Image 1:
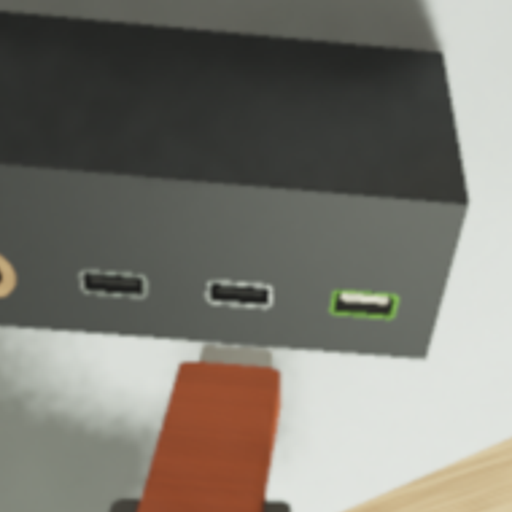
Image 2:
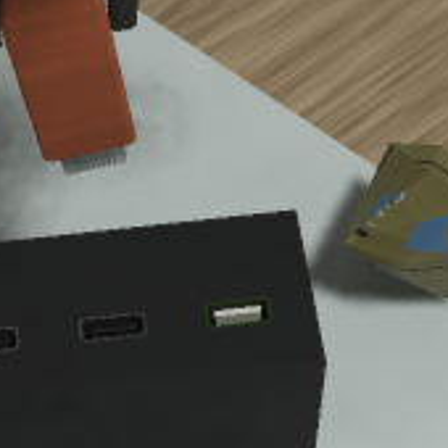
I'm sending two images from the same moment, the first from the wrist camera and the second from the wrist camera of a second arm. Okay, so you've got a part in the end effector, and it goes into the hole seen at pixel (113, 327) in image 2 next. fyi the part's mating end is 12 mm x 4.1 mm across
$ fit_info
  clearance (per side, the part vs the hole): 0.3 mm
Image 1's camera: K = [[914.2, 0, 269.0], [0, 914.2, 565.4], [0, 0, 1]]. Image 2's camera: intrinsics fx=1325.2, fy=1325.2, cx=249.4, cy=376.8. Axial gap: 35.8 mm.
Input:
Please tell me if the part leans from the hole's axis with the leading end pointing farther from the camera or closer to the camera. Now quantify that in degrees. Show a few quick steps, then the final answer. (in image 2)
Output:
If it were straight, the part would be seen about 39° from end-on
It's seen about 40° from end-on
Its rear end leans 40 - 39 = 1° farther from the camera, so its leading end points closer to the camera
Answer: 1° closer

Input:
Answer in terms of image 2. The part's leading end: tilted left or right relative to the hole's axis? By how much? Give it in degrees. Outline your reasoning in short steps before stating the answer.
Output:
Leading end at (94, 161)
30 mm back along its center line: (62, 47)
If it were straight, that would be at (79, 47)
The difference has a component of 16.1 px left
At about 6.01 px/mm, that's 16.1 / 6.01 = 2.7 mm
Its rear end leans asin(2.7 / 30) = 5° that way, so its leading end points right
Answer: 5° right

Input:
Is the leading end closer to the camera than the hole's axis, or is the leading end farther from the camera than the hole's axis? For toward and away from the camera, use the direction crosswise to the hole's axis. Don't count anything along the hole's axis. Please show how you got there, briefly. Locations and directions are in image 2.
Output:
Image 2: leading end at (94, 161), hole at (113, 327)
Image 1: leading end at (237, 355), hole at (239, 294)
Let g be the gap along the axis, d the offset away from image 2's camera, and s the offset to the right in image 2
s ≈ 1.1 mm
In image 2 it looks 31.1 mm out along the axis: 0.53 g + 0.85 d = 31.1
In image 1 it looks 10.1 mm out along the axis: 0.61 g - 0.8 d - 0.04 s = 10.1
Solving: g = 35.5 mm, d = 14.4 mm
Answer: farther

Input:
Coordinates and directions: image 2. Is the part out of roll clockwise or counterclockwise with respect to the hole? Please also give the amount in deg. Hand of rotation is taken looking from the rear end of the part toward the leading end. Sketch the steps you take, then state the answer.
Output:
Across its leading end, its midline runs from (63, 168) to (126, 154)
Matched to the hole, that would run from (63, 166) to (126, 156)
So it's rolled about 4° counterclockwise
Answer: 4° counterclockwise
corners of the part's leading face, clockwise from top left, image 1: (202, 343), (271, 348), (271, 367), (203, 362)
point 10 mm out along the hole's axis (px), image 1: (237, 325)
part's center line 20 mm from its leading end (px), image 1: (219, 437)
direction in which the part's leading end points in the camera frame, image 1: [0.12, -0.78, 0.61]
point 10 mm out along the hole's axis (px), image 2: (109, 300)
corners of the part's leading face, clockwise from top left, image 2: (62, 160), (124, 146), (128, 162), (65, 176)
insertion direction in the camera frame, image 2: [-0.01, 0.49, 0.87]
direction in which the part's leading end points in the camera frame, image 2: [0.08, 0.49, 0.87]
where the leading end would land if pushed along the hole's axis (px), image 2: (109, 268)
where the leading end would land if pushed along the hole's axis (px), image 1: (246, 233)

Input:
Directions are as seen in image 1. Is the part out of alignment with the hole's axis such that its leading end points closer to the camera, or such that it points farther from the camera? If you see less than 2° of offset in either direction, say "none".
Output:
none

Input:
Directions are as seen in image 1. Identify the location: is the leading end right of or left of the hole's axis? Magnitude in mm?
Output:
0.5 mm right
